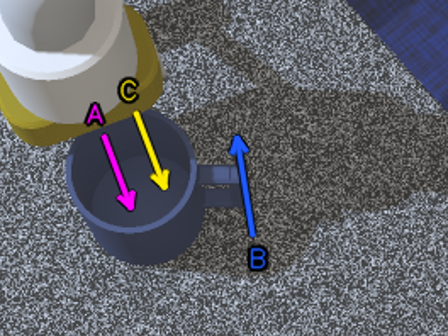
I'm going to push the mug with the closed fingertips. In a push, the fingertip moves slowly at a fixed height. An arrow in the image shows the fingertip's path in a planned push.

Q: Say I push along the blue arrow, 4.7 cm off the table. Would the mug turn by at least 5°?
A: Yes
